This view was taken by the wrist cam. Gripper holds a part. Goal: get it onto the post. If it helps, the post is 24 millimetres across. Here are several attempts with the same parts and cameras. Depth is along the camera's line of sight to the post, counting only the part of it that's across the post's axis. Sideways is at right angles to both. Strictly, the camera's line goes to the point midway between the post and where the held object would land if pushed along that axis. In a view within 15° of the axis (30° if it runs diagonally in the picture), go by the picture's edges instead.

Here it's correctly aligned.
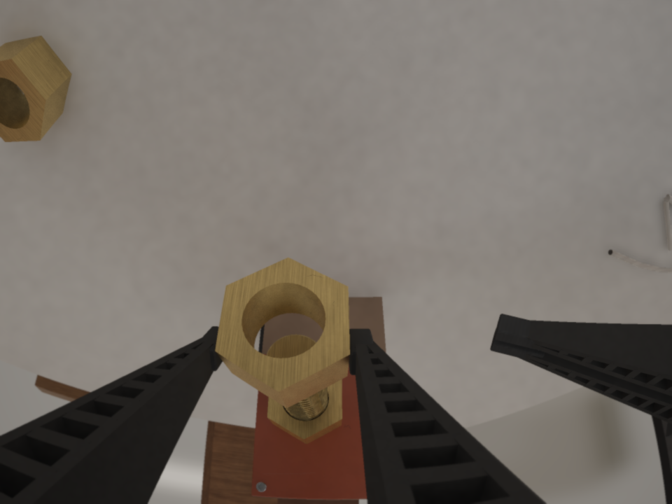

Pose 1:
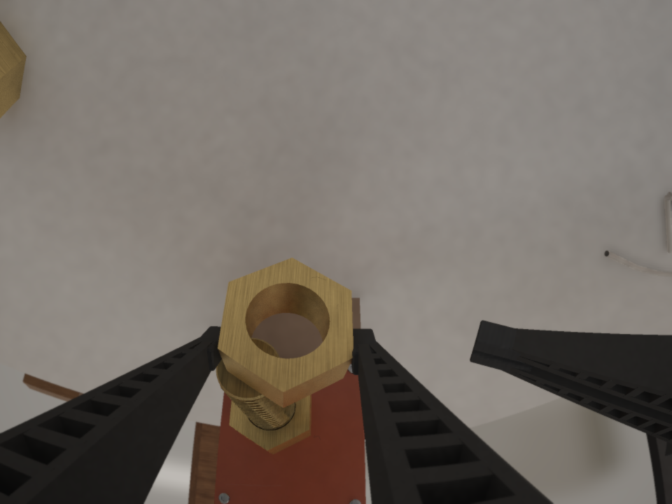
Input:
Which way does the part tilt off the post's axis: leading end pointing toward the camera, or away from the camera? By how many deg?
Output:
away, 2.3 degrees

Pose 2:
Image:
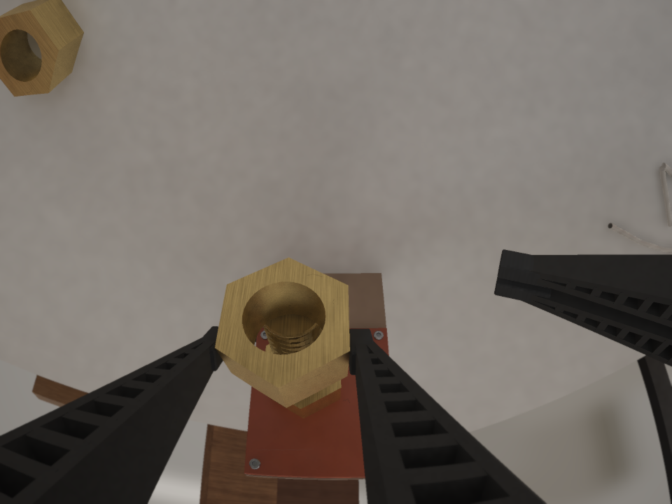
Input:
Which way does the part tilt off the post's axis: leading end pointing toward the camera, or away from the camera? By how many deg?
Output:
toward, 0.5 degrees
